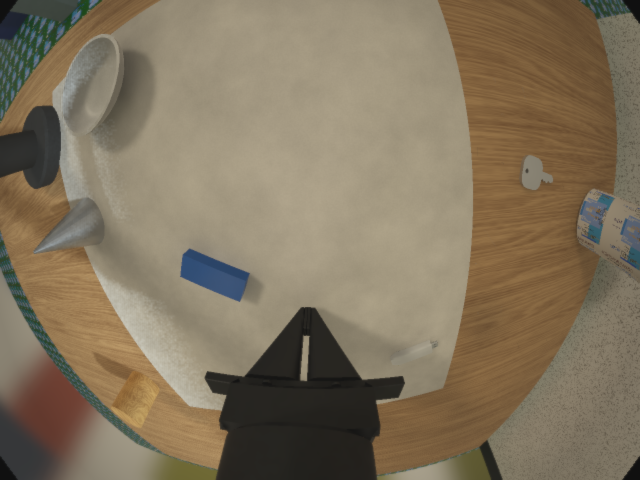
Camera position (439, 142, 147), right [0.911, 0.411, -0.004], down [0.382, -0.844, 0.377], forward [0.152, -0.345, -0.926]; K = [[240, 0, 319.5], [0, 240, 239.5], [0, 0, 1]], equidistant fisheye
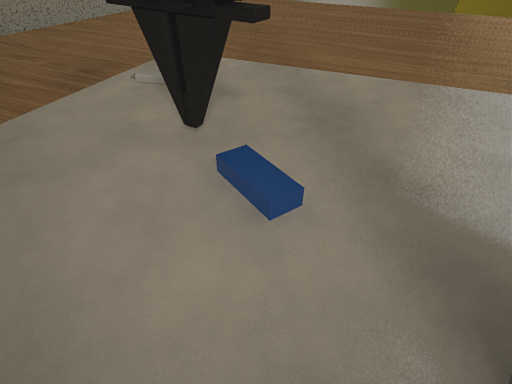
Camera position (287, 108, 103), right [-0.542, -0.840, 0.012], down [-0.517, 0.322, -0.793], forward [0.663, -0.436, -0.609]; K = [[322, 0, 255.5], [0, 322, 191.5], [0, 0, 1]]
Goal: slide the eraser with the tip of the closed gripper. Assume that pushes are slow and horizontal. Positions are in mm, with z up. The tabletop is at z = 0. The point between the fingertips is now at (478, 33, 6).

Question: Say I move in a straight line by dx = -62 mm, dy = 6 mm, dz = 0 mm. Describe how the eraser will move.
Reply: It slides, and turns counterclockwise by about 15° (seen from above).
